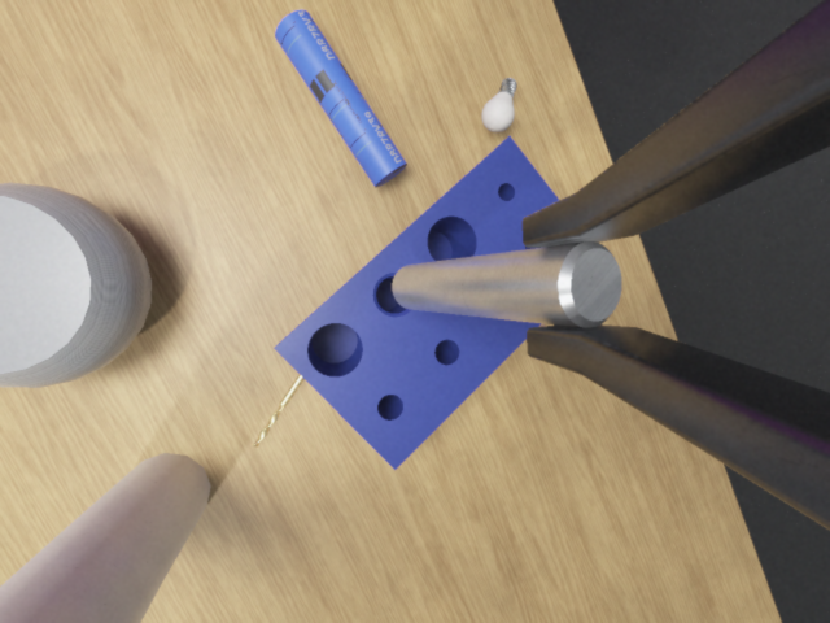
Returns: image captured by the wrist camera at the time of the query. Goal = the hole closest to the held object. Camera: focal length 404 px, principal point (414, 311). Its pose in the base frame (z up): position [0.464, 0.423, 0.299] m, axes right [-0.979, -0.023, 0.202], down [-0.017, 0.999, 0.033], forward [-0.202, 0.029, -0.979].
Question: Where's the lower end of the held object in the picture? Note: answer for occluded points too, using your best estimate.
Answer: (411, 287)

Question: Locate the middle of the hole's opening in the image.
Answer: (395, 294)

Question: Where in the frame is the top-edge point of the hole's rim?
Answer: (395, 275)

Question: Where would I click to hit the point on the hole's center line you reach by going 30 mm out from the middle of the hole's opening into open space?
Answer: (404, 294)

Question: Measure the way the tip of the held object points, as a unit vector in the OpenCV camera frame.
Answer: [-0.43, -0.05, 0.90]

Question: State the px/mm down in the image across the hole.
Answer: 1.7

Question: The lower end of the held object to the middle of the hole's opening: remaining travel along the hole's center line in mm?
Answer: Can't tell exactly from nearly end-on: probably 21 to 46 mm. A look from the side would help.

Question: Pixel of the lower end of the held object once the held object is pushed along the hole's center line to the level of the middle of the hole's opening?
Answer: (398, 288)

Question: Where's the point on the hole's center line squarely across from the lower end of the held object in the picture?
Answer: (407, 294)

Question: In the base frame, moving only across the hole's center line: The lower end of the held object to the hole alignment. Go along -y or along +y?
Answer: +y

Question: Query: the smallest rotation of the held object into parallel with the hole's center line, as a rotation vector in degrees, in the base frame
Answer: [1, 14, 0]

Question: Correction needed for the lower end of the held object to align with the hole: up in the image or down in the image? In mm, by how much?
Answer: 3.6 mm down

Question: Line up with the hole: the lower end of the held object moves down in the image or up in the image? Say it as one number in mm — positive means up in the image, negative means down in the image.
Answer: -3.6

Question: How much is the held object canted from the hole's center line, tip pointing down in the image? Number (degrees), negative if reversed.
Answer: -1

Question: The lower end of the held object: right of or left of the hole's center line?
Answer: right

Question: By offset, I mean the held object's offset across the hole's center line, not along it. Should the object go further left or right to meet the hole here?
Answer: left

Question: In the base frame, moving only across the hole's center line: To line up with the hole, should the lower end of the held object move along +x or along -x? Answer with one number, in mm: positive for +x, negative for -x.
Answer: 1.8
